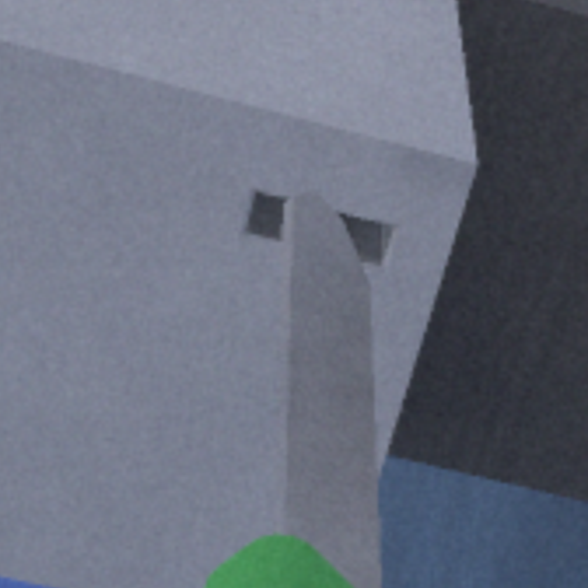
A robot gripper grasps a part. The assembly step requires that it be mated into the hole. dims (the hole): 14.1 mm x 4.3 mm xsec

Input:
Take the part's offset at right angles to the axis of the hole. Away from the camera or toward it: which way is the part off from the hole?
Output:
toward
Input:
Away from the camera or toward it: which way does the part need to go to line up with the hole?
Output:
away
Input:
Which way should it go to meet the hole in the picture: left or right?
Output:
Left
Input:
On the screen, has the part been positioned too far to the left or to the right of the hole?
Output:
It has been positioned too far to the right.
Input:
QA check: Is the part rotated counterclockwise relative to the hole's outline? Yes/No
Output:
No
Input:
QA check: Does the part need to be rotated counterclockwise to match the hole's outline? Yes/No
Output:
Yes
